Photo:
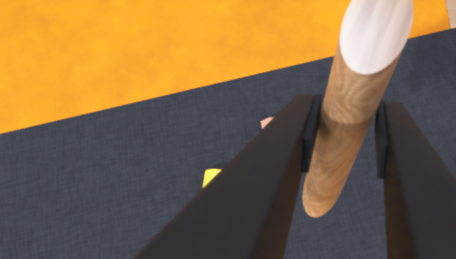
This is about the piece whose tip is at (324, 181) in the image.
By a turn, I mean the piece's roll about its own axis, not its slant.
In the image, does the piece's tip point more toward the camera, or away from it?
Away

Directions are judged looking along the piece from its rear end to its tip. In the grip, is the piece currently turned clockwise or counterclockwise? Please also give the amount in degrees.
Clockwise, 14.7°

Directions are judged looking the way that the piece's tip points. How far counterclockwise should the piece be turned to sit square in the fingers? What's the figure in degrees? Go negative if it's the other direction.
14.7

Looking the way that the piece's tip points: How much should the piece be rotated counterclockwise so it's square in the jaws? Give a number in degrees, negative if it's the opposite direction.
14.7
